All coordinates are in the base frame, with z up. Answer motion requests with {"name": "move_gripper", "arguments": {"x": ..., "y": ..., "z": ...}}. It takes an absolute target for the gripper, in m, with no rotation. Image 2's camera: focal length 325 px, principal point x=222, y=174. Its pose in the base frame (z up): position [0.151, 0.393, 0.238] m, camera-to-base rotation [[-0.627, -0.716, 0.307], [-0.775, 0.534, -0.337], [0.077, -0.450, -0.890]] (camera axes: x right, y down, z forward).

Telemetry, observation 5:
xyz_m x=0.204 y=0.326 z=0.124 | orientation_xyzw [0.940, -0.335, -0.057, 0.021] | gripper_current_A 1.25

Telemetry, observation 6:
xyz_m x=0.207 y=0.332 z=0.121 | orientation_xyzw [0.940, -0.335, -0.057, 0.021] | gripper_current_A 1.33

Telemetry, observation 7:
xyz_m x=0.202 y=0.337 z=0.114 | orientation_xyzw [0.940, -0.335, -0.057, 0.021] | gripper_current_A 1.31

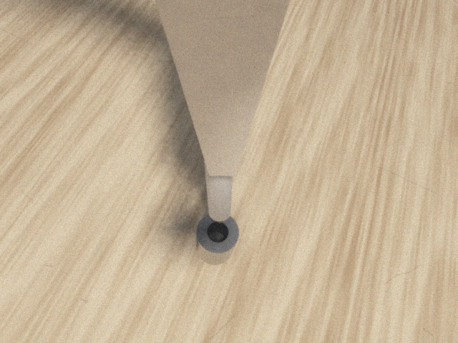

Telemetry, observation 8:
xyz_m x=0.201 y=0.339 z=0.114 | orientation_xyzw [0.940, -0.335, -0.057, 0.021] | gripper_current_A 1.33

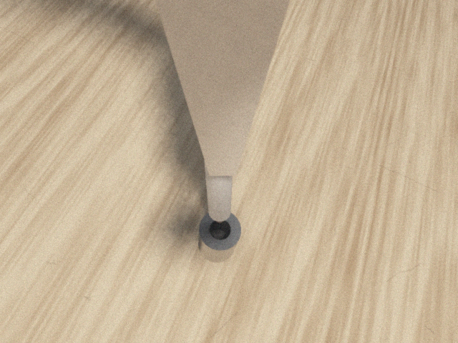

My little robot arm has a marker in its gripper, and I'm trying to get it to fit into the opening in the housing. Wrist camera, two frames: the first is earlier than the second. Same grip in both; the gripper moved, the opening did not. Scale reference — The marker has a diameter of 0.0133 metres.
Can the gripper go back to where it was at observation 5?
{"name": "move_gripper", "arguments": {"x": 0.204, "y": 0.326, "z": 0.124}}
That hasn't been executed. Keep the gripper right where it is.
{"name": "move_gripper", "arguments": {"x": 0.201, "y": 0.339, "z": 0.114}}
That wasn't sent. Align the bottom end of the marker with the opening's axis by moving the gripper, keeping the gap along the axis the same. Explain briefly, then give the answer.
Now at x=0.201 y=0.339 z=0.114
Move by x=-0.003 y=0.002 z=0.000
x: 0.201 - 0.003 = 0.198
y: 0.339 + 0.002 = 0.341
z: 0.114 + 0.000 = 0.114
Answer: {"name": "move_gripper", "arguments": {"x": 0.198, "y": 0.341, "z": 0.114}}
